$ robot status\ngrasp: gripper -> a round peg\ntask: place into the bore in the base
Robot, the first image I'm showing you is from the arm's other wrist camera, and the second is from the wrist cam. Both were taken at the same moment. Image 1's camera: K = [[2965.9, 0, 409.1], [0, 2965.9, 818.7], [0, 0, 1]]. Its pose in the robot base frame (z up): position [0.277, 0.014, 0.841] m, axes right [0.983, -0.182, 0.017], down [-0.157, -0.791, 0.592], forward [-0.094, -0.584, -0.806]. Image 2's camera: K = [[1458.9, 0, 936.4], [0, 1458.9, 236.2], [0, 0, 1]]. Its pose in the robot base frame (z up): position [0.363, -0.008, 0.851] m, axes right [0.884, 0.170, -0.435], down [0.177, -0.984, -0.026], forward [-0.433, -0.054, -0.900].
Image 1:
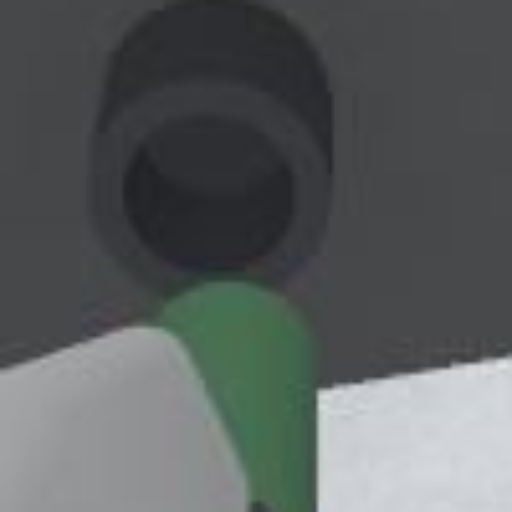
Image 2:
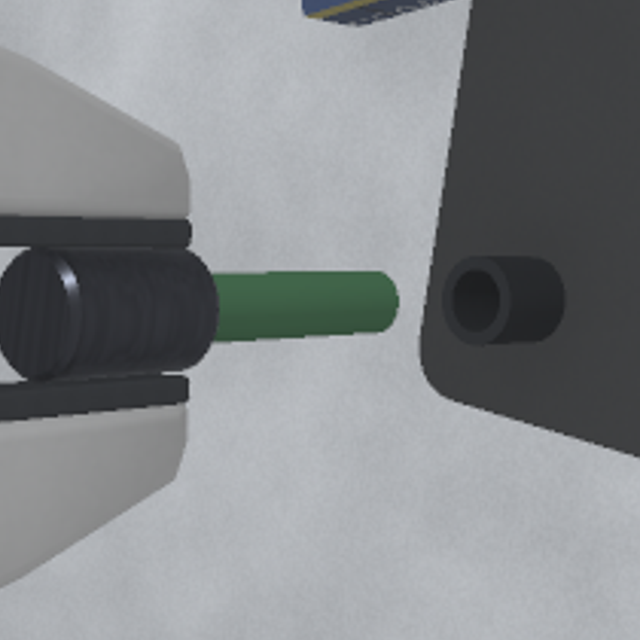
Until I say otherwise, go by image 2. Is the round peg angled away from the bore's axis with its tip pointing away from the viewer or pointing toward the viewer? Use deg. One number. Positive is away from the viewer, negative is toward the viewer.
0

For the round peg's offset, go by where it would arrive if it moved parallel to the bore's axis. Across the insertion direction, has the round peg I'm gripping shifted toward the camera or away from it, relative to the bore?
It has shifted toward the camera.

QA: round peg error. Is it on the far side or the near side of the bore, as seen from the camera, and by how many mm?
Near side, 1.3 mm

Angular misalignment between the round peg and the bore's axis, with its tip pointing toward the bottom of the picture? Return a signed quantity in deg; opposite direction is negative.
-1

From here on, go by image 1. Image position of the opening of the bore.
x=209, y=195

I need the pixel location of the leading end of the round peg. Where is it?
x=230, y=360

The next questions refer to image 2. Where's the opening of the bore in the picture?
x=475, y=300

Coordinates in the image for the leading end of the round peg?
x=375, y=301

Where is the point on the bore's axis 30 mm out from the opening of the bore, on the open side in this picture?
x=199, y=305

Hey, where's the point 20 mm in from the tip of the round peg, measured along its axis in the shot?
x=169, y=309

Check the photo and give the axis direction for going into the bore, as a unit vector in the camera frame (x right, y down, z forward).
[0.44, 0.03, 0.90]

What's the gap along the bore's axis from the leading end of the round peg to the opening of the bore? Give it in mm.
13.6 mm

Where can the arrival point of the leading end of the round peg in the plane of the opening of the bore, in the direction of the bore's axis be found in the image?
x=486, y=299

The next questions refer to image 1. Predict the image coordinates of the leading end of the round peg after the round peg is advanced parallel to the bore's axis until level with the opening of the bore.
x=242, y=181

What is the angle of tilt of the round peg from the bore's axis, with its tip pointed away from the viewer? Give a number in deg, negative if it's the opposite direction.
-1
